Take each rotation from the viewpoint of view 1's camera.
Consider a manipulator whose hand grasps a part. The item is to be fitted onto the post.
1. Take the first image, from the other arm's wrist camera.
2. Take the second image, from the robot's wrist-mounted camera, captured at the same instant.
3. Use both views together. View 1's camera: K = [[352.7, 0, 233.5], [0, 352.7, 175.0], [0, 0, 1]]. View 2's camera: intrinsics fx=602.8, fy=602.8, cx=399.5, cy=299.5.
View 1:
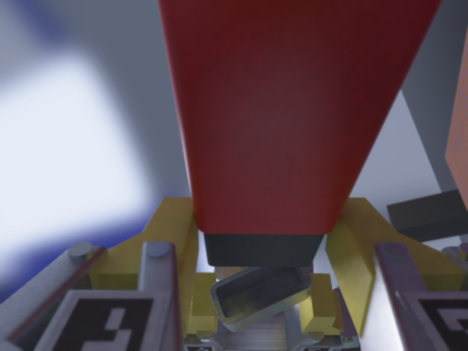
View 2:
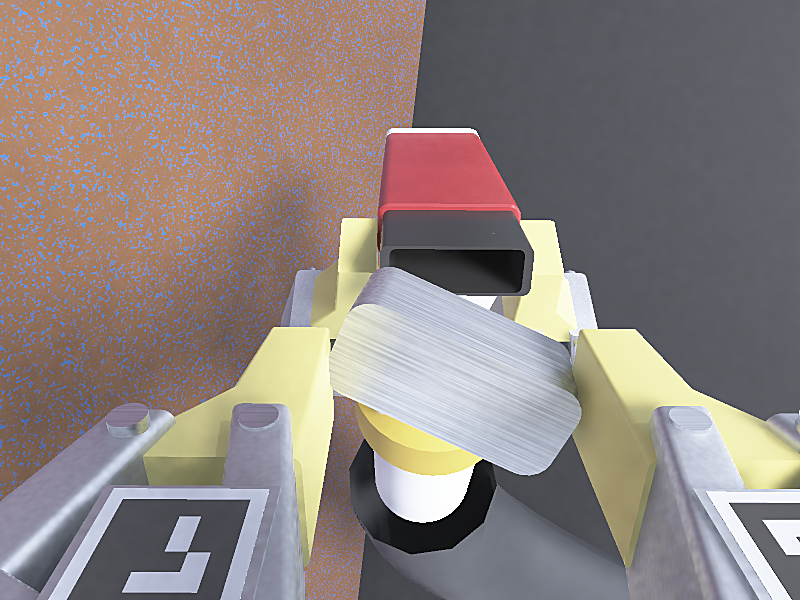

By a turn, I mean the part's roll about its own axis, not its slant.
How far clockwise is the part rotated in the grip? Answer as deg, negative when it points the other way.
-22.5
